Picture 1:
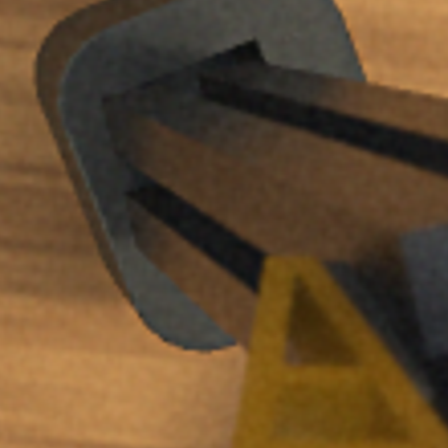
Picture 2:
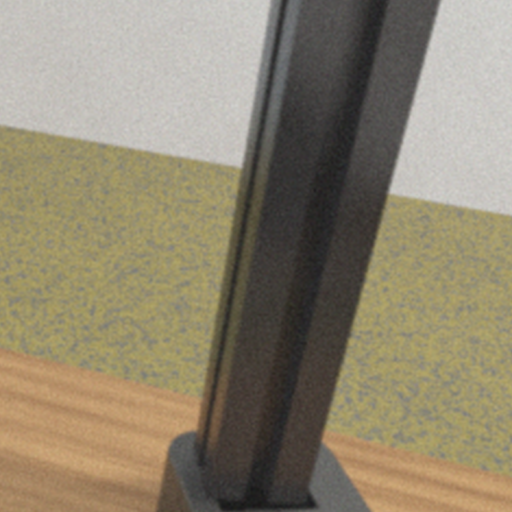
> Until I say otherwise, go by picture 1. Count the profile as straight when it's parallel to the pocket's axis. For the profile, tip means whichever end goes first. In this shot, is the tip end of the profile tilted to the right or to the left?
It's tilted to the right.
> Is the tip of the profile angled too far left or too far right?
Too far right
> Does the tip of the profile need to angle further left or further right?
Further left
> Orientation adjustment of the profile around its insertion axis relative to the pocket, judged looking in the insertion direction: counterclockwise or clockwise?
counterclockwise
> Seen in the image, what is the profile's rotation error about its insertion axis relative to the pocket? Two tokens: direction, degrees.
clockwise 9
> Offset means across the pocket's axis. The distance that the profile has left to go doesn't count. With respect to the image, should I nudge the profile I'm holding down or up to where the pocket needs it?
up
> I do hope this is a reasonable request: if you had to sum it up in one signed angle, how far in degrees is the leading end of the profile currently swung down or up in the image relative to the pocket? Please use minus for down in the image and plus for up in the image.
-5°
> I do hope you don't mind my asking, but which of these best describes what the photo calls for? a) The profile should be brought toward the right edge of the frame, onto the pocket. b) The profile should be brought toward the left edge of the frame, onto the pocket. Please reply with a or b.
a
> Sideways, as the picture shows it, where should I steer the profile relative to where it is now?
Further right
